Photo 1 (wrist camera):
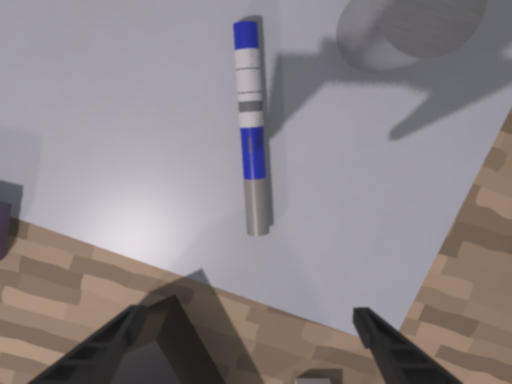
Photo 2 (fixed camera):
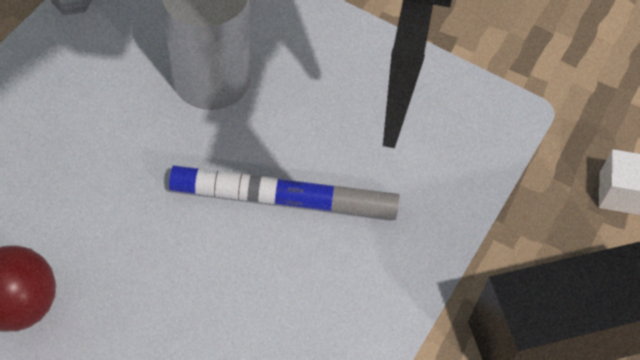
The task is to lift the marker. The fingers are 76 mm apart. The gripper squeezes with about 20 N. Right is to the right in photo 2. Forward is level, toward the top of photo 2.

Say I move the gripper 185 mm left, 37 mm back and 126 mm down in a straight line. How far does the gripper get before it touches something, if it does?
About 212 mm
